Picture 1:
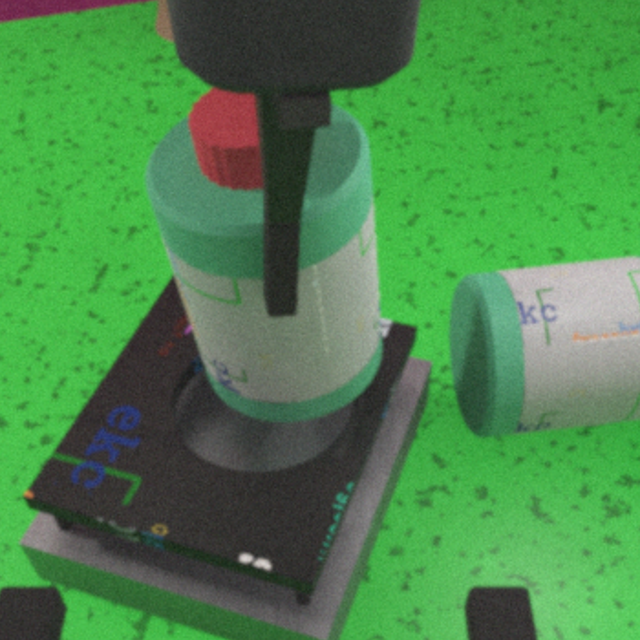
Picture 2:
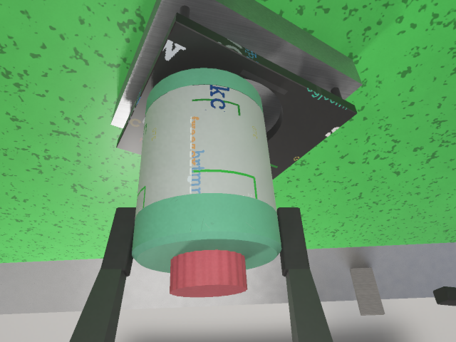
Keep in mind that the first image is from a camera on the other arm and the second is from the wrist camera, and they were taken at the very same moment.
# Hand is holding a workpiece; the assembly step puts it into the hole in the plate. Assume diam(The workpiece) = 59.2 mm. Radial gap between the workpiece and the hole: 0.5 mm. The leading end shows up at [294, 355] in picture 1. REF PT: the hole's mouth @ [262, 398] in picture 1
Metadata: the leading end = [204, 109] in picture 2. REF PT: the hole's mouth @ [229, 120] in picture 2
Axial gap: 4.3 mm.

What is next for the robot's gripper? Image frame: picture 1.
Tilt the workpiece's back end 4.9 deg right and 2.0 deg away from the camera, pivoting on its leading end. Move the workpiece 12 mm left and 14 mm toward the camera. Then slide it straight in.
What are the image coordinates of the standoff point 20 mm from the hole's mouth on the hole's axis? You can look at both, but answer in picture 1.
[256, 355]
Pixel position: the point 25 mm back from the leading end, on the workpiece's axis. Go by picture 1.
[283, 301]
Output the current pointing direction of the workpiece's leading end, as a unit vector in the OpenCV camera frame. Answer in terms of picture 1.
[0.11, 0.54, 0.83]
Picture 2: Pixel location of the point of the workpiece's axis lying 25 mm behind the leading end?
[205, 149]
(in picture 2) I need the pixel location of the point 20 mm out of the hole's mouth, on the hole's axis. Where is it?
[230, 148]
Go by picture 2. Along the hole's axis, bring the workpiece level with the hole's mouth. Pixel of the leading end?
[205, 103]
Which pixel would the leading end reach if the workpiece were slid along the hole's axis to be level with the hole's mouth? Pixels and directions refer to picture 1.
[294, 364]
